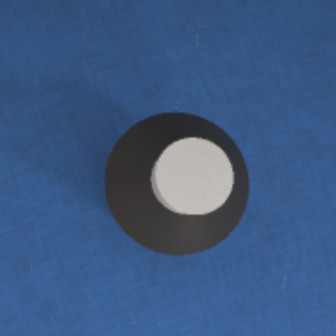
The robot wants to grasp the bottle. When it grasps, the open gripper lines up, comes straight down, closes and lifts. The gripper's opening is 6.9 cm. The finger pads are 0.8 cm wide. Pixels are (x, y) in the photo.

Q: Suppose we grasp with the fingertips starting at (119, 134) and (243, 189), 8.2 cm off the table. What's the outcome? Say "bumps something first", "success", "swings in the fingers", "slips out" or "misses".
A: success
